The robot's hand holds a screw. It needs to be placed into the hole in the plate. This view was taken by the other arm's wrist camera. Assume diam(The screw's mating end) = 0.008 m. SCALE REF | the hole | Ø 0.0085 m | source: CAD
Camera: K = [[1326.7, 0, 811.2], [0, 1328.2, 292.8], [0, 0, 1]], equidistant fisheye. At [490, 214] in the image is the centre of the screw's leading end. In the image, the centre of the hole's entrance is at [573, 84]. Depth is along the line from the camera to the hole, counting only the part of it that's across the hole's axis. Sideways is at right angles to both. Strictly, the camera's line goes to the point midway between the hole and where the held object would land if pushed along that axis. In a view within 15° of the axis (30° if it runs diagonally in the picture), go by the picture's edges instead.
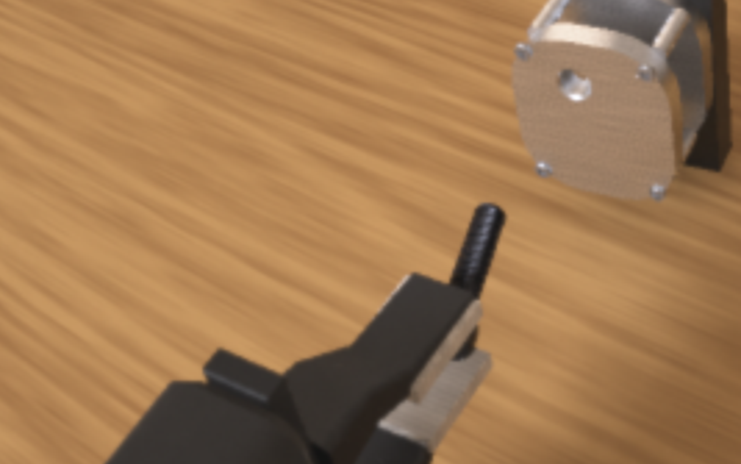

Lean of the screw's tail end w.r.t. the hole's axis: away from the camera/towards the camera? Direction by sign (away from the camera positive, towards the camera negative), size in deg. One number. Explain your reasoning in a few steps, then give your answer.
Tip at [490, 214]
20 mm back along its center line: [469, 275]
If it were straight, that would be at [453, 274]
The difference has a component of 6.0 px towards the camera
At about 2.5 px/mm, that's 6.0 / 2.5 = 2.4 mm
Its tail end leans asin(2.4 / 20) = 7° that way, so its tip points away from the camera
So: -7
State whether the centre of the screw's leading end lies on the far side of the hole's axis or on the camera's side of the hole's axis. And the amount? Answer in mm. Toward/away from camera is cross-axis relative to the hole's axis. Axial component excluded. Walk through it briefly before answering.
Tip at [490, 214], hole at [573, 84]
Gap along the axis ≈ 52.2 mm
Pushed straight in, it lands at [577, 78]
Its miss has a component of 7.5 px towards the camera
Scale that way ≈ 2.66 px/mm
Offset = 7.5 / 2.66 = 2.8 mm
So: Camera's side, 2.8 mm
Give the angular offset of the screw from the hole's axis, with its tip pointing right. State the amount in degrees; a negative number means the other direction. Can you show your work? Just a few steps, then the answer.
Tip at [490, 214]
20 mm back along its center line: [469, 275]
If it were straight, that would be at [453, 274]
The difference has a component of 13.9 px right
At about 4.42 px/mm, that's 13.9 / 4.42 = 3.1 mm
Its tail end leans asin(3.1 / 20) = 9° that way, so its tip points left
So: -9
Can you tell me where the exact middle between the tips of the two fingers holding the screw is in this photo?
[451, 320]
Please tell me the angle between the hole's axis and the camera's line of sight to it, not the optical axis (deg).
46°
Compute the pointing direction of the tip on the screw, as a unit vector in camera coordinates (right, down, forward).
[0.08, -0.73, 0.68]
